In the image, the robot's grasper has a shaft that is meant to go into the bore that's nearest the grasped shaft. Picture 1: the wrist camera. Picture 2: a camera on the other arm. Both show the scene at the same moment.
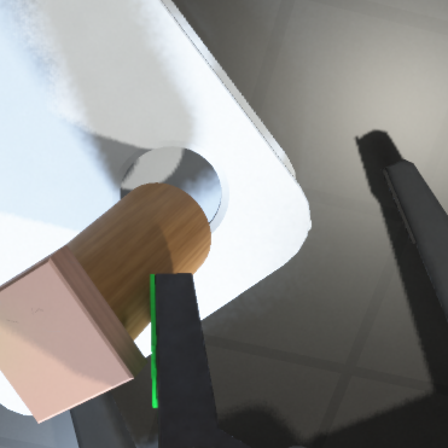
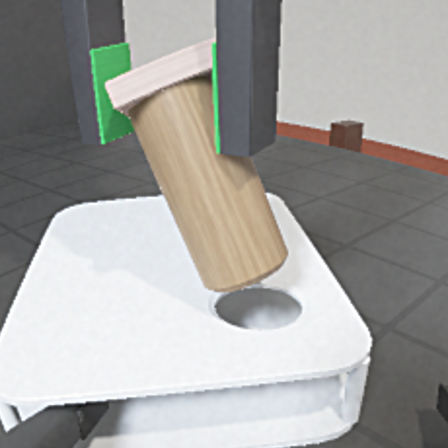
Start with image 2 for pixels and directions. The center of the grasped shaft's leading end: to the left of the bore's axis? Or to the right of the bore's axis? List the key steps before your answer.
Tip at [248, 275], bore at [258, 302]
Gap along the axis ≈ 10.0 mm
Pushed straight in, it lands at [248, 307]
Its miss has a component of 10.5 px to the left
Scale that way ≈ 3.61 px/mm
Offset = 10.5 / 3.61 = 2.9 mm
Final answer: left

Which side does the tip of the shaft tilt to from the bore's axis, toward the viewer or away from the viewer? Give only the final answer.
toward

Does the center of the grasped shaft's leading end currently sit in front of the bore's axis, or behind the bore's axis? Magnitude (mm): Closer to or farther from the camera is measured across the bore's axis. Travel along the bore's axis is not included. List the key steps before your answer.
Image 2: tip at [248, 275], bore at [258, 302]
Image 1: tip at [166, 228], bore at [170, 196]
Let g be the gap along the axis, d the offset away from image 2's camera, and s the offset to the right in image 2
s ≈ -2.9 mm
In image 2 it looks 7.1 mm out along the axis: 0.86 g + 0.51 d + 0.01 s = 7.1
In image 1 it looks 7.2 mm out along the axis: 0.37 g - 0.86 d - 0.35 s = 7.2
Solving: g = 10.0 mm, d = -2.9 mm
Final answer: in front, 2.9 mm

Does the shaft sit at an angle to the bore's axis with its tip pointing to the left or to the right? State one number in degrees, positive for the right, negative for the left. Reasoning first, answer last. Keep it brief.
Tip at [248, 275]
50 mm back along its center line: [174, 98]
If it were straight, that would be at [251, 82]
The difference has a component of 80.8 px to the left
At about 4.23 px/mm, that's 80.8 / 4.23 = 19.1 mm
Its rear end leans asin(19.1 / 50) = 22° that way, so its tip points to the right
Final answer: 22
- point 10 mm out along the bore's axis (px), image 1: [172, 212]
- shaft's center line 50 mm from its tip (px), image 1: [64, 325]
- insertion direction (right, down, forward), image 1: [0.00, -0.46, 0.89]
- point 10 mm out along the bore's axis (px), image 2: [259, 270]
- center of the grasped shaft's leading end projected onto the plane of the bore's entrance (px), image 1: [165, 211]

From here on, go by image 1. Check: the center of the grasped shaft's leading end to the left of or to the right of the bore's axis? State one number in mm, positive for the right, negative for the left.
-1.6
